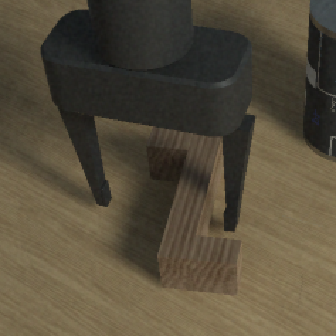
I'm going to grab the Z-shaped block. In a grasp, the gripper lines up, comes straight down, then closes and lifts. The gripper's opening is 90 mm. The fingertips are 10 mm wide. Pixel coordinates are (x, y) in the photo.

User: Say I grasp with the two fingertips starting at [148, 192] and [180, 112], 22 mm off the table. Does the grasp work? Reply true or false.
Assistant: true
